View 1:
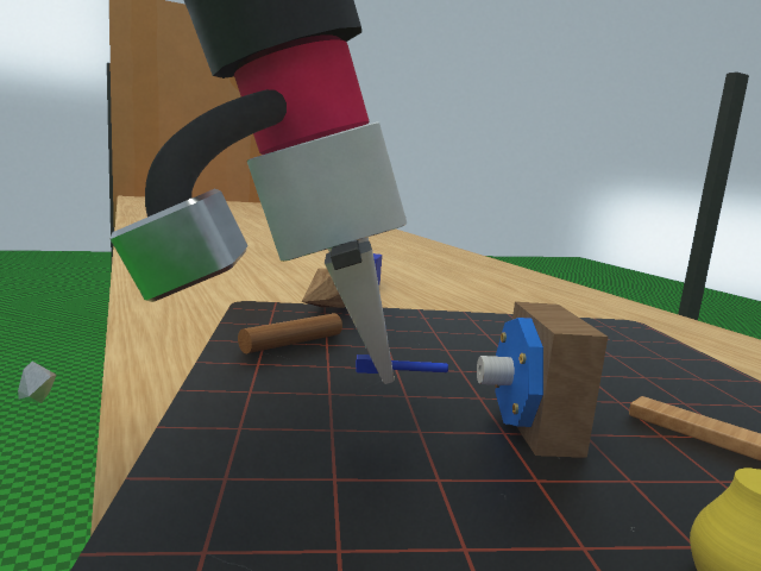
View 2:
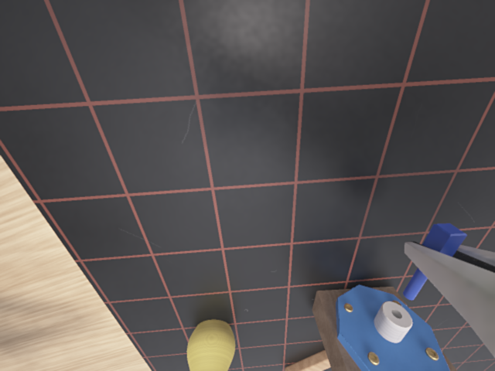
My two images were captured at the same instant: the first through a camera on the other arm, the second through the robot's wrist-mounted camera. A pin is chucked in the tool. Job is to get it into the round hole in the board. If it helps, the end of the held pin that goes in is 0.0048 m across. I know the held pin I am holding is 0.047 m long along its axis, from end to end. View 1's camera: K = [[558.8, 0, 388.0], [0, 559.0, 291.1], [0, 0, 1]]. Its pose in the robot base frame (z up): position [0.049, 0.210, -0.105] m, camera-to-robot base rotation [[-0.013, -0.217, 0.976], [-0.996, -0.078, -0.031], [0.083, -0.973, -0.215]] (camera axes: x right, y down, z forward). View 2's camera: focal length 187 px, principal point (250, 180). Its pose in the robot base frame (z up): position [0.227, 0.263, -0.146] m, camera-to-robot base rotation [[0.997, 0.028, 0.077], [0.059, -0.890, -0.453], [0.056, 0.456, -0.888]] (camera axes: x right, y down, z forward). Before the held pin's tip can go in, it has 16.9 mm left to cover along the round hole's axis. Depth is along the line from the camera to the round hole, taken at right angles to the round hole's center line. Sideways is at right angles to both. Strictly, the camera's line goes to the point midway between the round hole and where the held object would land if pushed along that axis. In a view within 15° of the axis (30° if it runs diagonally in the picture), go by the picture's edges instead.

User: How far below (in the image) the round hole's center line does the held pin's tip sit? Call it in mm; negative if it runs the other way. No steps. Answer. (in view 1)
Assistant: 0.0
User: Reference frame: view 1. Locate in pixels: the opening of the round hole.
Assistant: (479, 369)
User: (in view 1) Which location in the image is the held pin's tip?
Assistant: (447, 368)
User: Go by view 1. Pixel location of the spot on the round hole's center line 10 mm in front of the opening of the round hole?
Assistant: (460, 368)
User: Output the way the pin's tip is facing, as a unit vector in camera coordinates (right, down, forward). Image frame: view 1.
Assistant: [0.99, 0.06, 0.09]
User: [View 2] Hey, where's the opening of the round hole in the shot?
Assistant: (396, 313)
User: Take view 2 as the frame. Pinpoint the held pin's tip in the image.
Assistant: (408, 296)
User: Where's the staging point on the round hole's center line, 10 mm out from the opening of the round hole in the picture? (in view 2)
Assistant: (403, 303)
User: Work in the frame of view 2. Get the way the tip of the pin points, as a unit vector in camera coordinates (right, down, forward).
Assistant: [0.00, 0.89, 0.46]
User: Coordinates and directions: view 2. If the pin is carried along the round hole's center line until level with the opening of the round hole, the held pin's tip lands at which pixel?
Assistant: (396, 313)
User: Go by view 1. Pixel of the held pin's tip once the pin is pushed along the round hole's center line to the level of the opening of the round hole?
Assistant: (479, 369)
